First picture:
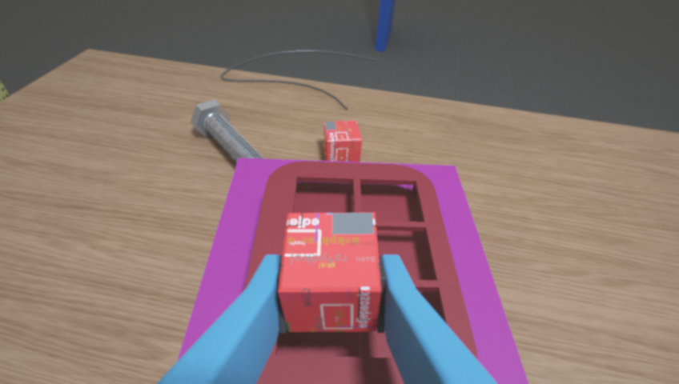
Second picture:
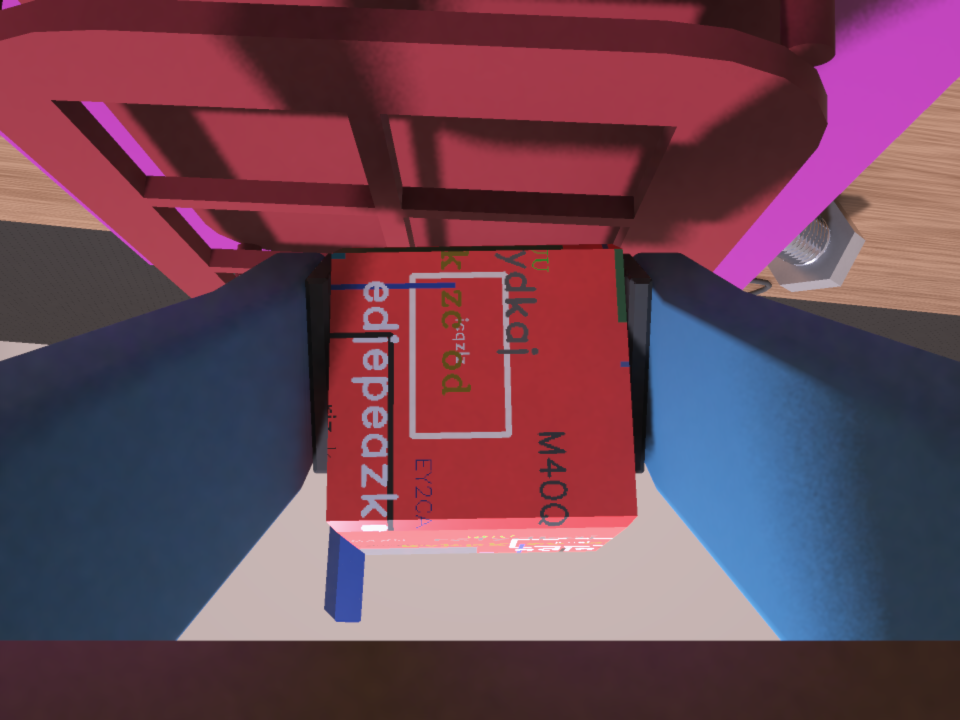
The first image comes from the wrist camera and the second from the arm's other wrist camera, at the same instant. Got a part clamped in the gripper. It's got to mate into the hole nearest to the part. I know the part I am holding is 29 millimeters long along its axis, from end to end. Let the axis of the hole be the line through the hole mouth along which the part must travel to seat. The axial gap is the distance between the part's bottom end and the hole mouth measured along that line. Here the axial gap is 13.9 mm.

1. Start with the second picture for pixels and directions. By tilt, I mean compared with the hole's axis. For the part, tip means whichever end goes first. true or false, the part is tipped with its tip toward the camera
false
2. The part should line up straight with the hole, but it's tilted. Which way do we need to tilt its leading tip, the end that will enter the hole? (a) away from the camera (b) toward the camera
b
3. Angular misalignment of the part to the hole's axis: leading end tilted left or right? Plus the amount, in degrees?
left, 4°
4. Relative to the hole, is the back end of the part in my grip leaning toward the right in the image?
Yes
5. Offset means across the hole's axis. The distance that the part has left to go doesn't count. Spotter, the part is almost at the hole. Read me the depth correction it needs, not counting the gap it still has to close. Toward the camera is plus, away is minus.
+2.0 mm
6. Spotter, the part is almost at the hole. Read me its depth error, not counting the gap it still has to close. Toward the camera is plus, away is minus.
-2.0 mm
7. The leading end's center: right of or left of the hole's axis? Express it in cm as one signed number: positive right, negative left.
-0.47
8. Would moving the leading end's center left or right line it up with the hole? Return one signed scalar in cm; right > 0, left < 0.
0.47
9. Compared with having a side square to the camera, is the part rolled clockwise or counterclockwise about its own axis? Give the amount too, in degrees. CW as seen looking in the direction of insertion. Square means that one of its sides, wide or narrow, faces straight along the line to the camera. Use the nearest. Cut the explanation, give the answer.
0°
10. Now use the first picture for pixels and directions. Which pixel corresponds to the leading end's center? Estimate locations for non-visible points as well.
[333, 293]
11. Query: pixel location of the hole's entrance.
[319, 317]
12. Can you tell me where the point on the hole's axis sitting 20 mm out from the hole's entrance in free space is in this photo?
[320, 288]
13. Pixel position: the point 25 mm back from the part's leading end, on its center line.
[330, 255]
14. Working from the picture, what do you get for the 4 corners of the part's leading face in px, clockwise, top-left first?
[297, 261], [369, 260], [373, 329], [291, 330]
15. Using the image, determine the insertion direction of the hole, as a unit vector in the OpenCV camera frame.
[-0.04, 0.74, 0.67]
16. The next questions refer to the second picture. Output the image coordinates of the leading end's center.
[477, 289]
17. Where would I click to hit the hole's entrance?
[522, 172]
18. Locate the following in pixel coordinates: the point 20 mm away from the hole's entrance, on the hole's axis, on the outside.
[515, 338]
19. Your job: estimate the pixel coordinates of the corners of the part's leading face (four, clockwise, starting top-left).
[342, 247], [611, 243], [585, 322], [369, 326]
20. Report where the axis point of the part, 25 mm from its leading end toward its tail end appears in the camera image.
[480, 502]
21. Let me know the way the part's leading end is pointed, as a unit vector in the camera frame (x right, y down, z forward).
[-0.02, -0.97, 0.26]
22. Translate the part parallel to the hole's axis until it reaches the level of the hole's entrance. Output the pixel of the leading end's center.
[482, 177]
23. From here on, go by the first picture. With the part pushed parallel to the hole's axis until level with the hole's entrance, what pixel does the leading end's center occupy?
[331, 313]
